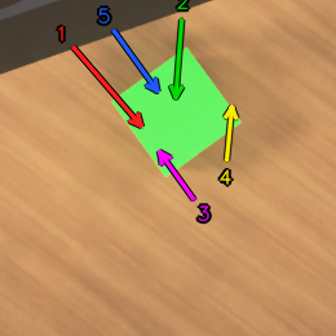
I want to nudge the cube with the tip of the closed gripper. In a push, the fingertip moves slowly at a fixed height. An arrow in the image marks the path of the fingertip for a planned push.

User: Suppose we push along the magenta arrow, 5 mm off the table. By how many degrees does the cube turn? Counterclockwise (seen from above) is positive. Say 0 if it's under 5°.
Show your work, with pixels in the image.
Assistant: The push goes from (193, 198) to (159, 152).
In the image, it goes mostly up.
The center of mass is at (176, 112).
The push's line passes left of the center of mass.
Pushing up, left of the center of mass, turns it clockwise.
Answer: -18
